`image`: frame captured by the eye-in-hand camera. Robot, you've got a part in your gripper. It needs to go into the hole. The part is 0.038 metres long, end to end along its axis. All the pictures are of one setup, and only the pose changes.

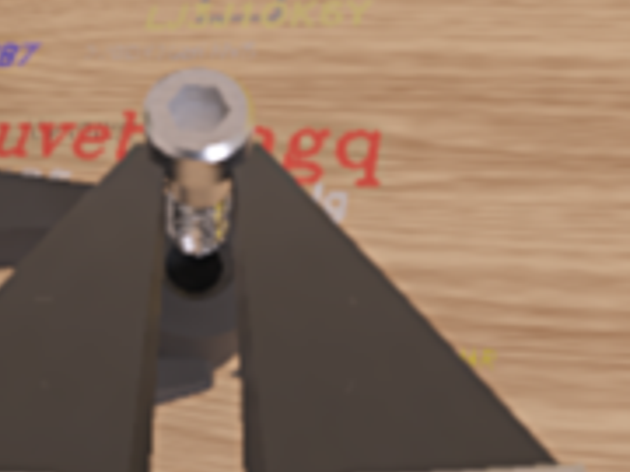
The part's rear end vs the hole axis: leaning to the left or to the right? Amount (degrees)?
left, 6.1°
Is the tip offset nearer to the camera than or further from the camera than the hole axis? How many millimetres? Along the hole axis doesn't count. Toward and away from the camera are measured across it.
further, 3 mm
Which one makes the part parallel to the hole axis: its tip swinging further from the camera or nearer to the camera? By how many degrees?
nearer, 1.6°
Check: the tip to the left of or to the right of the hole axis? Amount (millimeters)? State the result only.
left, 1 mm
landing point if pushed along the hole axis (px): [194, 245]
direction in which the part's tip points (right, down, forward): [0.01, 0.49, 0.87]

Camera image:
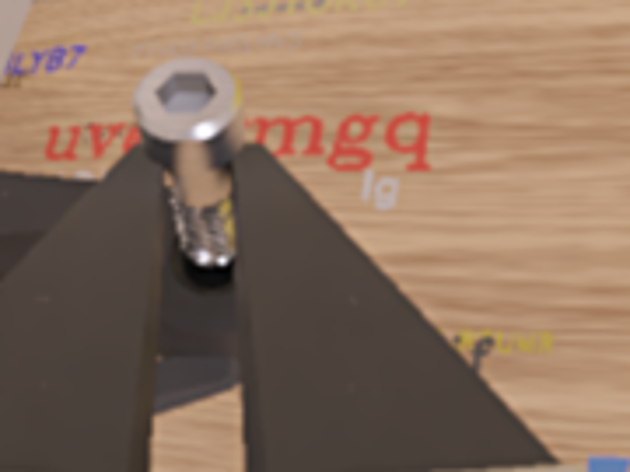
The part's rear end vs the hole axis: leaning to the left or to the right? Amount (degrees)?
left, 6.6°
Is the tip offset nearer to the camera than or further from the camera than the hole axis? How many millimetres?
further, 2 mm
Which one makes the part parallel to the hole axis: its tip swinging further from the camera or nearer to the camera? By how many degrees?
further, 7.8°
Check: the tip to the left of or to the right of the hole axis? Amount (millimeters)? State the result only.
0 mm
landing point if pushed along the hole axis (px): [212, 248]
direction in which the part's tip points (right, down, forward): [0.12, 0.61, 0.79]

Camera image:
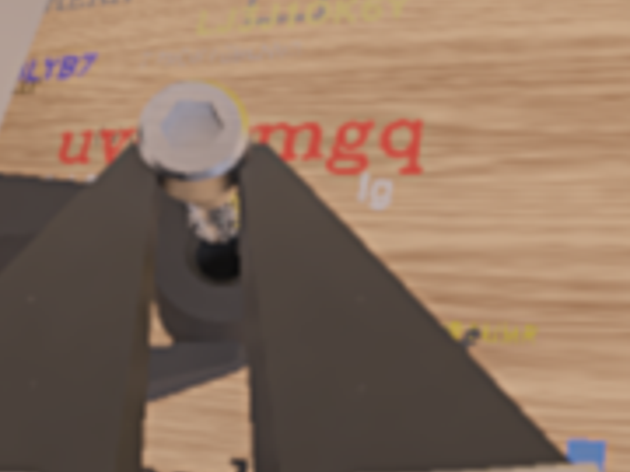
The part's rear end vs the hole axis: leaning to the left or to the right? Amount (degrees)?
left, 6.1°
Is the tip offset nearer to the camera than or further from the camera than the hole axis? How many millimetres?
nearer, 2 mm
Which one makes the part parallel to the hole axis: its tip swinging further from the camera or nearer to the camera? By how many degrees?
nearer, 8.6°
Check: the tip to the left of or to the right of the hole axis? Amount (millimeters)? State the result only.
left, 1 mm
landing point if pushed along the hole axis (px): [215, 260]
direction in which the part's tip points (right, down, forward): [0.13, 0.36, 0.92]

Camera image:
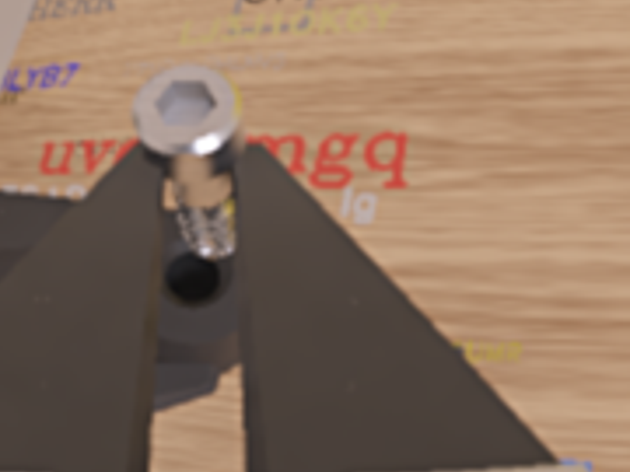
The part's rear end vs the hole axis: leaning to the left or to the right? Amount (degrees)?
left, 7.4°
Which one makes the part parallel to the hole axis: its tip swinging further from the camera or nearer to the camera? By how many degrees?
further, 1.8°
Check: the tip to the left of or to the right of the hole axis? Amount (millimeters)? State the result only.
right, 3 mm
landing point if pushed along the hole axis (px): [211, 273]
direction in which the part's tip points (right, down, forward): [0.13, 0.53, 0.84]

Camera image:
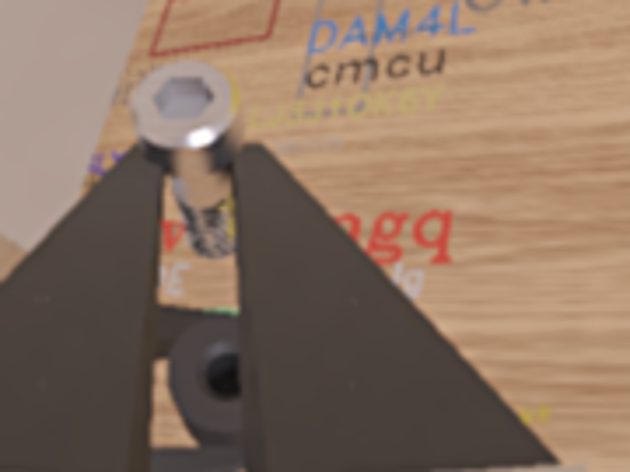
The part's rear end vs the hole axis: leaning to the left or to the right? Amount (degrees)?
left, 0.7°
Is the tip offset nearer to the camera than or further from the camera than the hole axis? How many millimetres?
further, 3 mm
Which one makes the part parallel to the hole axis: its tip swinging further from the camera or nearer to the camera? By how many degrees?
further, 2.9°
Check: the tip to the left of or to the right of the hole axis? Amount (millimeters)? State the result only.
right, 4 mm
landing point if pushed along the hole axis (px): [240, 355]
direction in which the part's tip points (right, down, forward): [0.15, 0.57, 0.81]

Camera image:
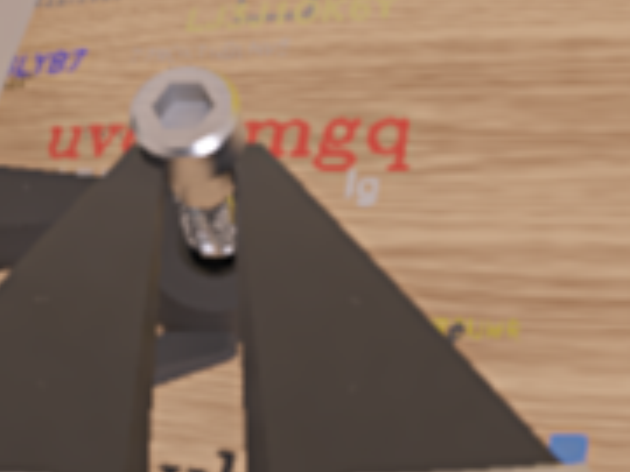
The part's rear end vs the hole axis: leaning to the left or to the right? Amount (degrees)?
left, 9.5°
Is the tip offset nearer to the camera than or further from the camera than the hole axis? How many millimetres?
nearer, 8 mm
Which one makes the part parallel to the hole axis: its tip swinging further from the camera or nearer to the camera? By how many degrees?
further, 0.7°
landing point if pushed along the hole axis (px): [212, 281]
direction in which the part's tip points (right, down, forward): [0.15, 0.51, 0.85]

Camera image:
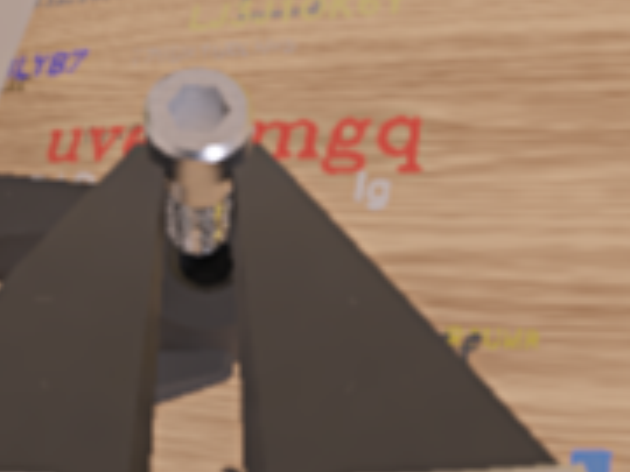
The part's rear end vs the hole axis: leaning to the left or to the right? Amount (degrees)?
0.0°
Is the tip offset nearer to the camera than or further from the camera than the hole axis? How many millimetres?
0 mm
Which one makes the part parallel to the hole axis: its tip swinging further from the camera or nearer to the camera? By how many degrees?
0.0°
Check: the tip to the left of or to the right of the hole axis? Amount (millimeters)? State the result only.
left, 2 mm
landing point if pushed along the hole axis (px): [198, 254]
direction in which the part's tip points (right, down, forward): [0.01, 0.49, 0.87]

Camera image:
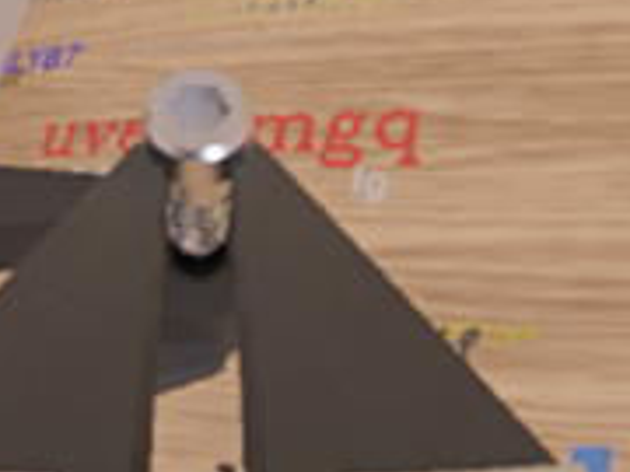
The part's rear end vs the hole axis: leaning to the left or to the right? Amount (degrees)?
0.0°
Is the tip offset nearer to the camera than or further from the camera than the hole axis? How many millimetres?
0 mm
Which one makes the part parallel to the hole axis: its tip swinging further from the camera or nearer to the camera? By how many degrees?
0.0°
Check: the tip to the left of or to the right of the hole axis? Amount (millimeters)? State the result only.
0 mm
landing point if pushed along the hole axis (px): [198, 245]
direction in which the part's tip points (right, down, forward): [0.01, 0.49, 0.87]
